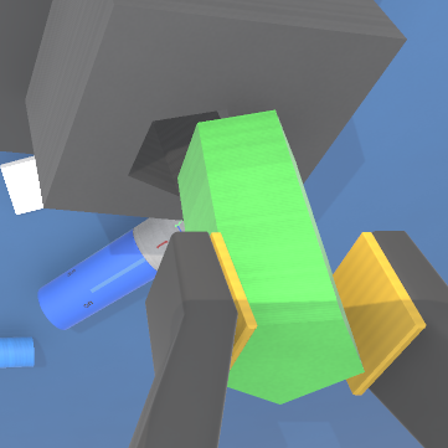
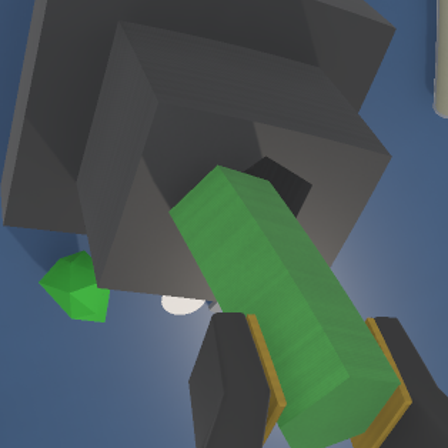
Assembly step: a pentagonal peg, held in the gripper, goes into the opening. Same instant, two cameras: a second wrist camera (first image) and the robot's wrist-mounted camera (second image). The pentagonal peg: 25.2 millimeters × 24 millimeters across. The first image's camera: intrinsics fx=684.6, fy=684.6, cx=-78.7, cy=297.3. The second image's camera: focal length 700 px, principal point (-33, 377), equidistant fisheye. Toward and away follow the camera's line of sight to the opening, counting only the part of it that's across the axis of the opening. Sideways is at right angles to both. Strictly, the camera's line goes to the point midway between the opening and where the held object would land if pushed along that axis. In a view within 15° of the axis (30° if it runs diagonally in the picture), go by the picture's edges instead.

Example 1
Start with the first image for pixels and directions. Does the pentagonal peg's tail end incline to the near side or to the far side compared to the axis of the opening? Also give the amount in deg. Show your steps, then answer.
If it were straight, the pentagonal peg would be seen about 45° from end-on
It's seen about 39° from end-on
Its tail end leans 45 - 39 = 6° to the near side, so its tip points to the far side
Answer: 6° to the near side
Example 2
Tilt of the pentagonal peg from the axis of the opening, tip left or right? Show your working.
Tip at (235, 155)
50 mm back along its center line: (275, 324)
If it were straight, that would be at (315, 330)
The difference has a component of 35.2 px left
At about 6.14 px/mm, that's 35.2 / 6.14 = 5.7 mm
Its tail end leans asin(5.7 / 50) = 7° that way, so its tip points right
Answer: Right
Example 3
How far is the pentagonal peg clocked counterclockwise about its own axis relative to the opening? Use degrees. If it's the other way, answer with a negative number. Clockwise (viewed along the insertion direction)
7
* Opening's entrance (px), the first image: (184, 153)
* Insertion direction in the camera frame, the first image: [0.00, -0.77, 0.64]
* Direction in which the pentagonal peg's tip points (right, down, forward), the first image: [0.15, -0.75, 0.65]
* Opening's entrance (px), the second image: (261, 203)
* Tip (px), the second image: (220, 209)
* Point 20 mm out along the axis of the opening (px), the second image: (288, 259)
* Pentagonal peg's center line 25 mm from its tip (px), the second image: (267, 285)
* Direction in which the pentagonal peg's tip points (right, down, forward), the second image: [-0.16, -0.78, 0.61]
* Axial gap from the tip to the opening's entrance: 2.0 mm
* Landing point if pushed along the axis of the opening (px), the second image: (218, 204)
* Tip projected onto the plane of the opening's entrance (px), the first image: (232, 150)
